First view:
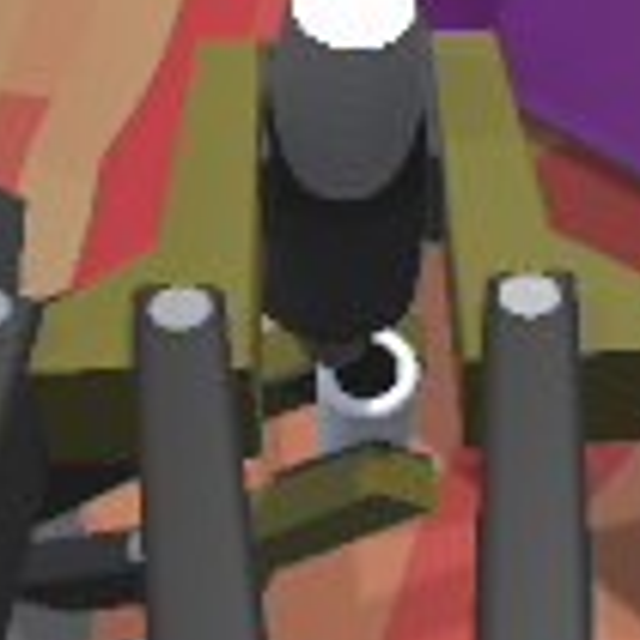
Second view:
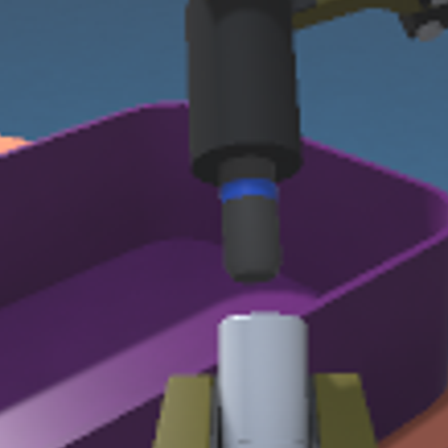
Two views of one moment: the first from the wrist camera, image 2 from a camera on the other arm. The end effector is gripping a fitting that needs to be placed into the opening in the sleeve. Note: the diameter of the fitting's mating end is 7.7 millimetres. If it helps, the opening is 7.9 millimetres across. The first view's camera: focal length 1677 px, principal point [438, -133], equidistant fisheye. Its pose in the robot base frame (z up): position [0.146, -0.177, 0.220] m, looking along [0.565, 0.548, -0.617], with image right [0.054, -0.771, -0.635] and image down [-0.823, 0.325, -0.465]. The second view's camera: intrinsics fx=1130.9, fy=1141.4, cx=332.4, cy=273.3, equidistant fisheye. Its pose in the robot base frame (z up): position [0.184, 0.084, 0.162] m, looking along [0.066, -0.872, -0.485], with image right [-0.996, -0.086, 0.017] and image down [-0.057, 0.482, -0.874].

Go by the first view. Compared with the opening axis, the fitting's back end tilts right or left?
right
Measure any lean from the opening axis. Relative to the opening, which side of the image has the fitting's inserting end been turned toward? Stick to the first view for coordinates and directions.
Left
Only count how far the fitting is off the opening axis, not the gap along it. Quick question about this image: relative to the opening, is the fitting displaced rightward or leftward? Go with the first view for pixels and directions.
It's displaced leftward.
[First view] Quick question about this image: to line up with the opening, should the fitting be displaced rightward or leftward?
It should be displaced rightward.
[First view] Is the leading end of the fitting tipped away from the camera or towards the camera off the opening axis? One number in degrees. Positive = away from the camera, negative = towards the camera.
-3
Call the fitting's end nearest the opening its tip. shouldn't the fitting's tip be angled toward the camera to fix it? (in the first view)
no
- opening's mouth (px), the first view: [366, 369]
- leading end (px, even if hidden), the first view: [330, 344]
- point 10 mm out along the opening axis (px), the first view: [367, 335]
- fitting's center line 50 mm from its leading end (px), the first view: [347, 98]
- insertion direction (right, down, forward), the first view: [-0.05, 0.64, 0.76]
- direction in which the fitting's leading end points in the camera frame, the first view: [-0.08, 0.68, 0.73]
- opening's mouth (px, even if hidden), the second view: [262, 321]
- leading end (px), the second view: [254, 277]
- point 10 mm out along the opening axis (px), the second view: [261, 250]
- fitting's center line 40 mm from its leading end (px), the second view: [238, 13]
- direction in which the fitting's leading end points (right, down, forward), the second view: [0.08, 0.96, -0.26]
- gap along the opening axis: 0.0052 m
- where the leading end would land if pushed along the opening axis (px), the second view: [254, 315]
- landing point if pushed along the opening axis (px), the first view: [330, 362]
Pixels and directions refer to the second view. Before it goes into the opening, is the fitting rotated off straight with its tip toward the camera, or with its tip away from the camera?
It's rotated with its tip toward the camera.
